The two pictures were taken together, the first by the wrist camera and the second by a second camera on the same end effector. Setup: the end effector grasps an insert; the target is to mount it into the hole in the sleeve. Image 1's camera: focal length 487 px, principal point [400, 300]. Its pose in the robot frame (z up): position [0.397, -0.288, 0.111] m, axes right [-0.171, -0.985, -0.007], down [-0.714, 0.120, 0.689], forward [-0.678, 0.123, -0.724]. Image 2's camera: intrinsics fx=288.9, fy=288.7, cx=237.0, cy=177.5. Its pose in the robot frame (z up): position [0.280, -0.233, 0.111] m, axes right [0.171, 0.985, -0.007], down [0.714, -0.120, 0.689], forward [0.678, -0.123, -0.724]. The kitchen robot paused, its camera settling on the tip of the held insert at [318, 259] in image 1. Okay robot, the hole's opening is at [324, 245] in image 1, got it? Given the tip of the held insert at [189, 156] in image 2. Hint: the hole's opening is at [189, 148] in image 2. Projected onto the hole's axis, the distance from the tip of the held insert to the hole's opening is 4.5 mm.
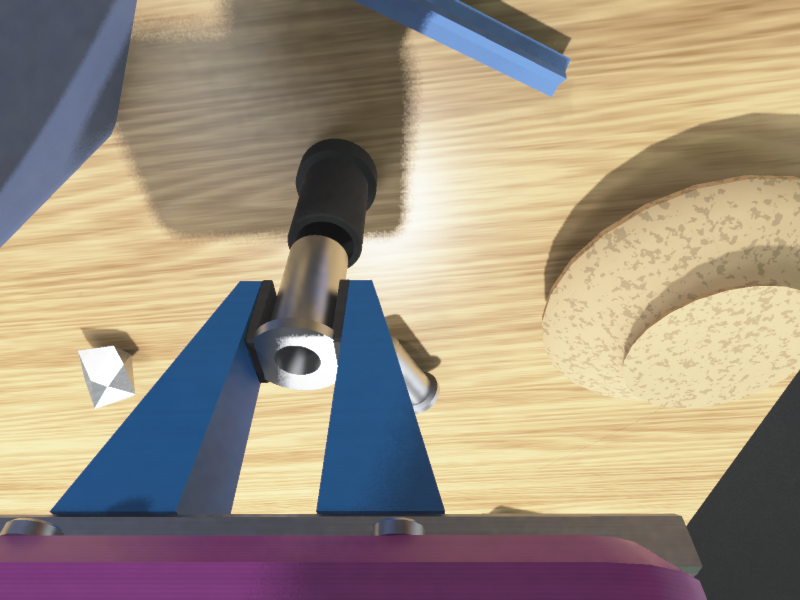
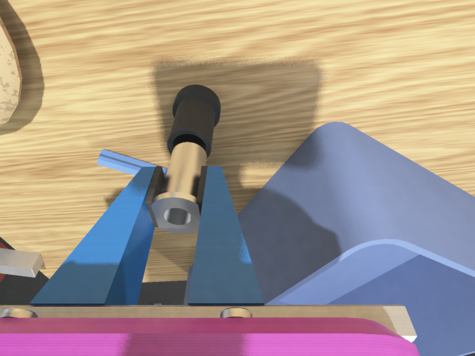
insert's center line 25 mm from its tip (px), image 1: [299, 353]
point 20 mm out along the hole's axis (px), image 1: [311, 313]
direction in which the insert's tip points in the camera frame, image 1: [0.01, -0.69, 0.73]
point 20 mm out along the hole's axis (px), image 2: [180, 188]
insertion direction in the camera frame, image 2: [0.01, -0.69, 0.72]
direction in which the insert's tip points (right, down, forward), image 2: [0.01, -0.69, 0.72]
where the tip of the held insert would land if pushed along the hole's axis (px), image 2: [191, 148]
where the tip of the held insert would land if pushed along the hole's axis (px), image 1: [321, 245]
